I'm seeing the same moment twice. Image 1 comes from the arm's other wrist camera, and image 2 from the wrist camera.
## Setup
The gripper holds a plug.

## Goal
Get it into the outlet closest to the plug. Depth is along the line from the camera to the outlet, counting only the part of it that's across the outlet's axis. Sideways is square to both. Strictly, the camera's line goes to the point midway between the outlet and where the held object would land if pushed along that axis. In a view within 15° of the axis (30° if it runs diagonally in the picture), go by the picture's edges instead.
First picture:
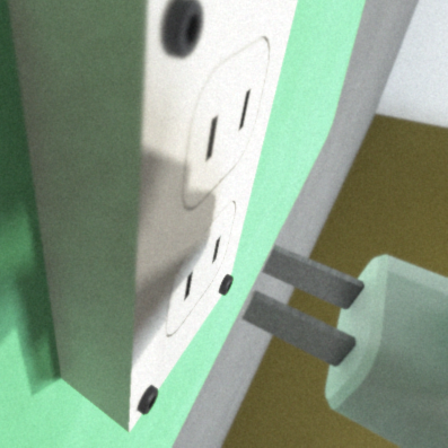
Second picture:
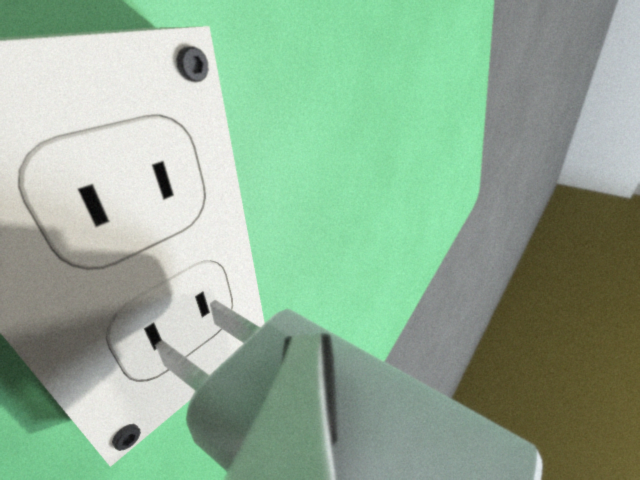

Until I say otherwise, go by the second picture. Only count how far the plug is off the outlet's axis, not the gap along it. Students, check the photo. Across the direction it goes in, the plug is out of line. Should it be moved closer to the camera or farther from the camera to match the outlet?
Farther
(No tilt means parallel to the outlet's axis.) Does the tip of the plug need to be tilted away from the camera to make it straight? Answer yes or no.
yes
